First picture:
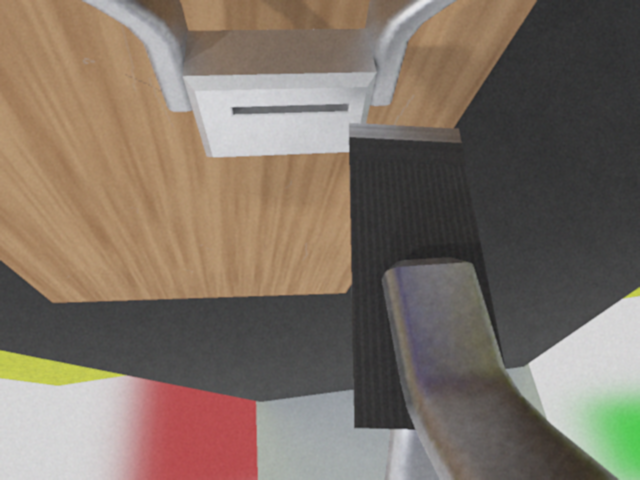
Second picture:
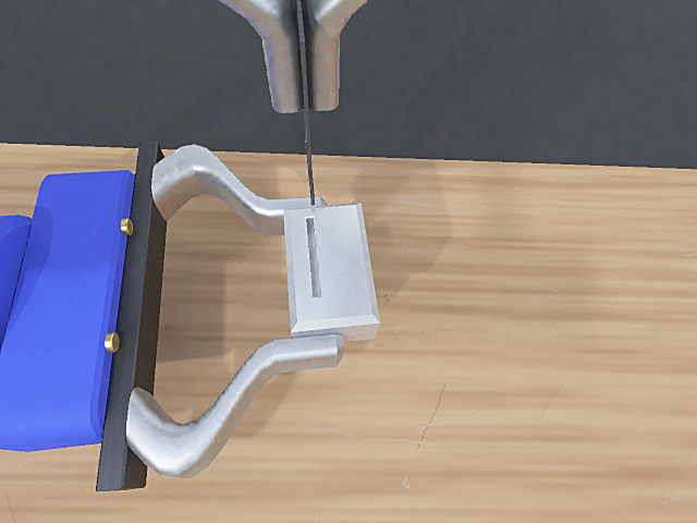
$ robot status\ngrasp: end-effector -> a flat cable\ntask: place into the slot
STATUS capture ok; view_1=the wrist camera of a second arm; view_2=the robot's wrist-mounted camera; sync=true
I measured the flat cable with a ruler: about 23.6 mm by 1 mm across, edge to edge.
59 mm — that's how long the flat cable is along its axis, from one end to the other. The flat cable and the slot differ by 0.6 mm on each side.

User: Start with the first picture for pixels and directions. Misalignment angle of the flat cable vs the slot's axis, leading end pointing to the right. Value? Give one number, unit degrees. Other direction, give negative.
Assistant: 6

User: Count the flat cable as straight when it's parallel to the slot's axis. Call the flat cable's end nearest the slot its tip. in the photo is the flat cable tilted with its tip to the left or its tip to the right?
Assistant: right

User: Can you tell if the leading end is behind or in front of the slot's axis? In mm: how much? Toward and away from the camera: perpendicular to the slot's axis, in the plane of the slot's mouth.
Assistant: 6.9 mm behind

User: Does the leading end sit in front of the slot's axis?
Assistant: No

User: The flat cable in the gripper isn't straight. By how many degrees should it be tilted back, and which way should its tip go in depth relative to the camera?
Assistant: 2°, tip toward the camera

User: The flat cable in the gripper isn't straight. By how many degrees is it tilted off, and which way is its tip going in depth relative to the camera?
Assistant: 2°, tip away from the camera
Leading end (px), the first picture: (403, 127)
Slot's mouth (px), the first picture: (291, 110)
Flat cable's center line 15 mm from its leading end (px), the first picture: (409, 184)
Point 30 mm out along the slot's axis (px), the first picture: (301, 232)
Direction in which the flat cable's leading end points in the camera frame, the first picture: [0.02, -0.88, 0.48]
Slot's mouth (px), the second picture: (313, 255)
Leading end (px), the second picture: (310, 175)
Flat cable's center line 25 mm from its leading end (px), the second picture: (306, 119)
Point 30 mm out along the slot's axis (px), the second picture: (307, 190)
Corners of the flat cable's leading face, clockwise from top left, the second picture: (305, 141), (308, 141), (315, 211), (311, 211)
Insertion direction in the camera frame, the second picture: [-0.03, 0.45, 0.89]
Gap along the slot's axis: 4.8 mm
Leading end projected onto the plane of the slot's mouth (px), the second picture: (310, 185)
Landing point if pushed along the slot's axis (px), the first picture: (399, 111)
